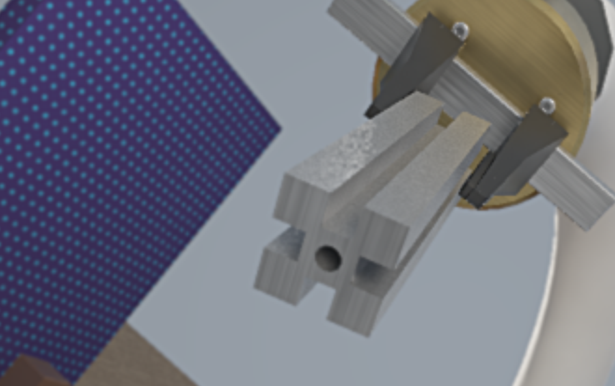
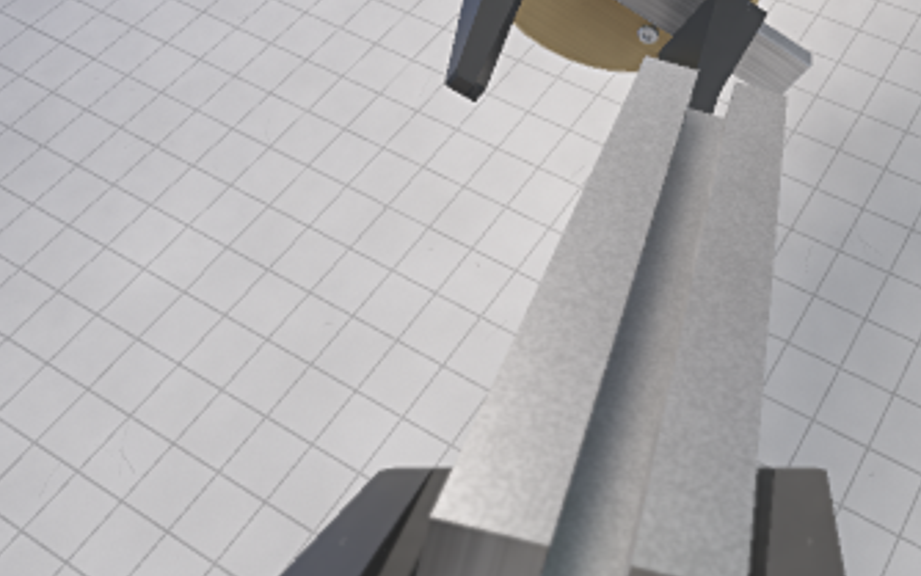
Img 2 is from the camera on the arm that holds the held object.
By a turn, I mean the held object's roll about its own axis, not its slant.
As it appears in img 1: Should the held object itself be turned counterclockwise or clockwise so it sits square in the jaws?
Clockwise
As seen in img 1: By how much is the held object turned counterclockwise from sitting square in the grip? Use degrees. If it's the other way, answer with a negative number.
+17
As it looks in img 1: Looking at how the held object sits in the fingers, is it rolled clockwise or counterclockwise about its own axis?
Counterclockwise
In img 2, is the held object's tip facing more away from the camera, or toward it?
Away
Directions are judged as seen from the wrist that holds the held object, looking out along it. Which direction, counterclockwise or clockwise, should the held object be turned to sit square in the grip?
Counterclockwise
